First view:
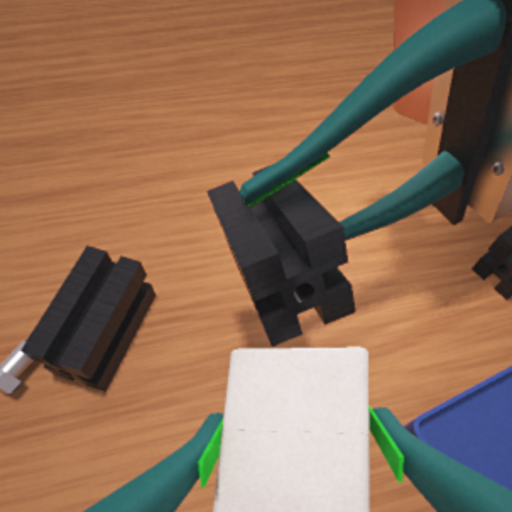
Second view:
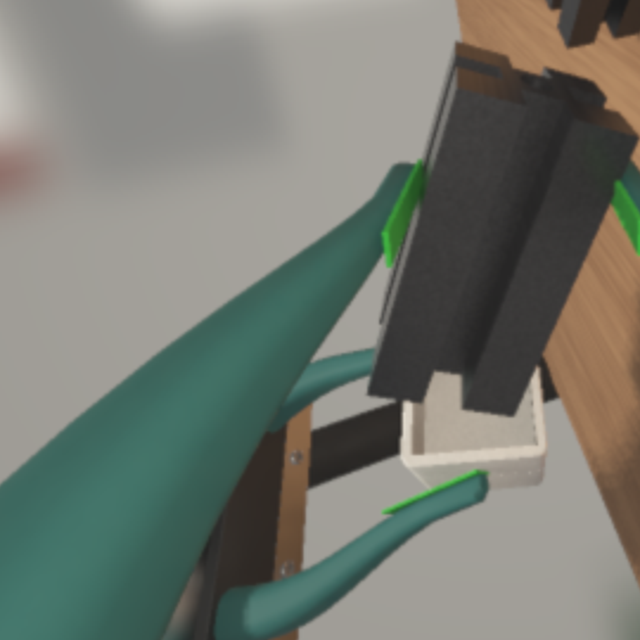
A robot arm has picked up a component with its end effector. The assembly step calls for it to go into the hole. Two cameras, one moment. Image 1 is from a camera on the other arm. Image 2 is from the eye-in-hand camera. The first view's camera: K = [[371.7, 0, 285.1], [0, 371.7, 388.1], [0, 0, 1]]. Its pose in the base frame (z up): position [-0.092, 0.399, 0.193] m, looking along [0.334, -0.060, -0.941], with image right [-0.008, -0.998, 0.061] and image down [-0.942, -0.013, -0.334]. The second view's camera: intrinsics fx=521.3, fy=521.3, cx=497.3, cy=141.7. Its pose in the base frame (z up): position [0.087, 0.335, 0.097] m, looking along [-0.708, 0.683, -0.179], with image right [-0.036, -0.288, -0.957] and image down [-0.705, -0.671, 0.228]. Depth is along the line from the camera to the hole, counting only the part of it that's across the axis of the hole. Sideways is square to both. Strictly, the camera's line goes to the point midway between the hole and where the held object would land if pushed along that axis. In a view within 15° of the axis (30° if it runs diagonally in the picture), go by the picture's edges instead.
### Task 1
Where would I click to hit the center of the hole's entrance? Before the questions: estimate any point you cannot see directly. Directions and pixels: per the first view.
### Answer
(304, 372)
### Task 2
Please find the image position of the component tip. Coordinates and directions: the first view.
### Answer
(304, 292)
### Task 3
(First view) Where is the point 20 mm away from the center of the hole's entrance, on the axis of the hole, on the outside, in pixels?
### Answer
(307, 311)
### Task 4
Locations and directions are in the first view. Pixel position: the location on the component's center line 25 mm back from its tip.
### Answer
(280, 255)
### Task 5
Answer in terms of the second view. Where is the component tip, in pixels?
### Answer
(443, 348)
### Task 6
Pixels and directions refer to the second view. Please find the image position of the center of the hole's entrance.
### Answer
(472, 383)
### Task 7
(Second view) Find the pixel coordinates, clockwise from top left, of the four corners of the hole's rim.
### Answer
(415, 329), (525, 320), (537, 445), (410, 455)
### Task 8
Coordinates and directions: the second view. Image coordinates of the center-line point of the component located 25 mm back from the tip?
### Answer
(475, 259)
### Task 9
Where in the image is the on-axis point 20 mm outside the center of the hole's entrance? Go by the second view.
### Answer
(464, 356)
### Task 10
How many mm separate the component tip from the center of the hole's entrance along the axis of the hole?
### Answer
23.9 mm
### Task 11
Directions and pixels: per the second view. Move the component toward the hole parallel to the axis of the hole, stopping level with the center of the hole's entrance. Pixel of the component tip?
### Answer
(455, 381)
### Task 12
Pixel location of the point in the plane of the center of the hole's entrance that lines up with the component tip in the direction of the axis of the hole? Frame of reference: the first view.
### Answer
(300, 367)
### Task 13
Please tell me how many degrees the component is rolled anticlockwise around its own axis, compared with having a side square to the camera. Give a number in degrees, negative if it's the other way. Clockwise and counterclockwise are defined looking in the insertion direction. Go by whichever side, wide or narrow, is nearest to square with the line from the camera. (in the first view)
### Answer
14
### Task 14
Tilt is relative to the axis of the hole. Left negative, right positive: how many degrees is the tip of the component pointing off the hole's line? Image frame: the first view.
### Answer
20°
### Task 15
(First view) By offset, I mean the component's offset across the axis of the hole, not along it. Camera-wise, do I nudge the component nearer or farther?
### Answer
farther
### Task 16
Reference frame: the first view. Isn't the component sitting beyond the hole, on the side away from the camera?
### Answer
No
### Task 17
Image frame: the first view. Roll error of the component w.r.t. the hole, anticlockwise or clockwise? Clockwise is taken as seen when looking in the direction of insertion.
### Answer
Clockwise
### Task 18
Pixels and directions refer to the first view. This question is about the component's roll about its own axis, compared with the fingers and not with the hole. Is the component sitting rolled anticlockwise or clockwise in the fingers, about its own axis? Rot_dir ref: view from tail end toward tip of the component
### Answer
Anticlockwise
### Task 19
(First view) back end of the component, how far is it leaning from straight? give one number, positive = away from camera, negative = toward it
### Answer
+27°
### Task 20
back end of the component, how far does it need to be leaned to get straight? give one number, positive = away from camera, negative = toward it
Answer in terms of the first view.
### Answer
-27°
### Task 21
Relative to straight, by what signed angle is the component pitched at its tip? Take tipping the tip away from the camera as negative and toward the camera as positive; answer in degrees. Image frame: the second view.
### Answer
+19°
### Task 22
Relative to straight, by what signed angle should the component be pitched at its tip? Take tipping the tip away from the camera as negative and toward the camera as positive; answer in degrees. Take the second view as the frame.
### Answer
-19°
